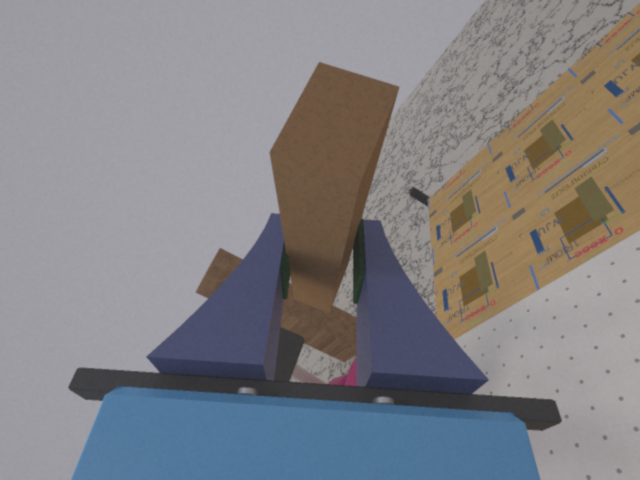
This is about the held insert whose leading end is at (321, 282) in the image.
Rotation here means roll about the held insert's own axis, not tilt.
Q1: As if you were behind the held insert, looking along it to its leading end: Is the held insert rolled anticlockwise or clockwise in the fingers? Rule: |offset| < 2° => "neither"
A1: clockwise
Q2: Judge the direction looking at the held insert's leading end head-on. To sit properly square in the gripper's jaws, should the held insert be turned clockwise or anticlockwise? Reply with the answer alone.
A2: clockwise
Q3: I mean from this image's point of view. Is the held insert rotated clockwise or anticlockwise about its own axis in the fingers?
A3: clockwise
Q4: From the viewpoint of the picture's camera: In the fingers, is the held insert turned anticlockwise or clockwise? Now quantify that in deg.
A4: clockwise, 18°
